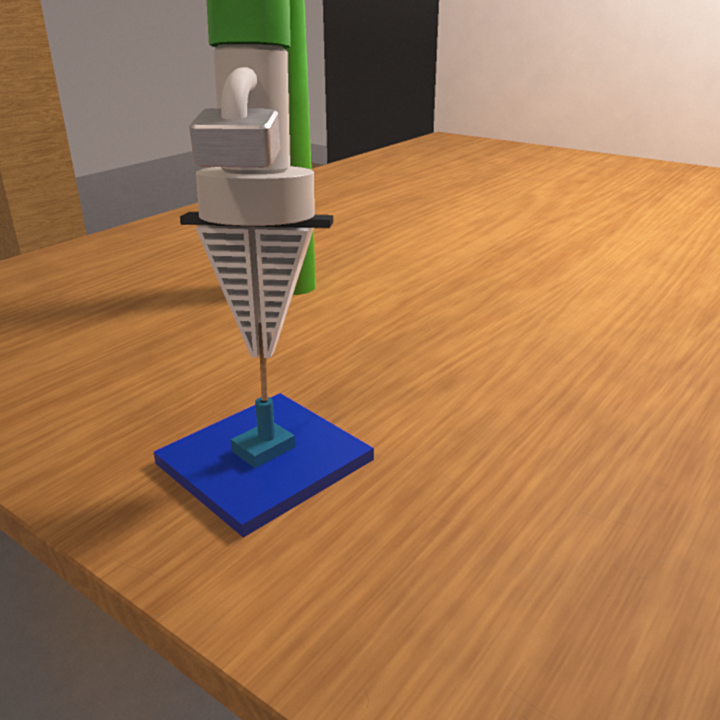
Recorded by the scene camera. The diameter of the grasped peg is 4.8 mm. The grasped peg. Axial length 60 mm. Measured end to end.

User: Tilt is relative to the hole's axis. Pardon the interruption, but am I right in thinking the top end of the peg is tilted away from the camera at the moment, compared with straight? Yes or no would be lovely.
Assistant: Yes

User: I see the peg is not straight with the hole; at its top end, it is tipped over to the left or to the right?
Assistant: It is tipped to the right.

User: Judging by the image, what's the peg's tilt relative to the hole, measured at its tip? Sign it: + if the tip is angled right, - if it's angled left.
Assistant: -2°

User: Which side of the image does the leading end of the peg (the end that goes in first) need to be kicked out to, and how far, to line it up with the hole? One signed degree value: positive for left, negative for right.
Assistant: -2°
